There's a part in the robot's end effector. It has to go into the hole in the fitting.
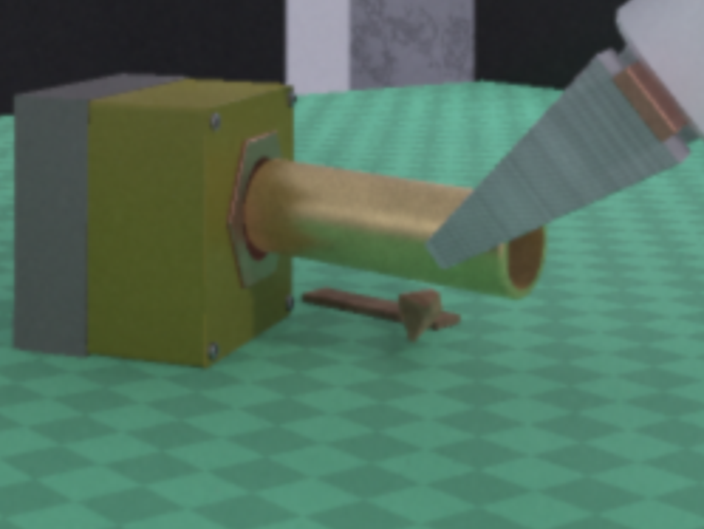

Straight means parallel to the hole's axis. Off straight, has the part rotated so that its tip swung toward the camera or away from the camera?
Away from the camera

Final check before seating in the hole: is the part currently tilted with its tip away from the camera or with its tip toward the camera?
It is tilted with its tip 14° away from the camera.
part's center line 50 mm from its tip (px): (389, 225)
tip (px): (271, 205)
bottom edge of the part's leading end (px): (265, 251)
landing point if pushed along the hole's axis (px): (256, 203)
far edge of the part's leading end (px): (297, 208)
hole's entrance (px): (261, 208)
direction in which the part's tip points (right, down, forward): [-0.79, -0.05, 0.61]
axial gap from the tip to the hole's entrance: 6.0 mm

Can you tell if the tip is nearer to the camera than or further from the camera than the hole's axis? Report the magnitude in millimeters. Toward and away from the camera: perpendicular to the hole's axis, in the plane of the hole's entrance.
Unclear from this view: somewhere between 14.0 mm nearer and 1.0 mm nearer. A closer look or another angle would help.
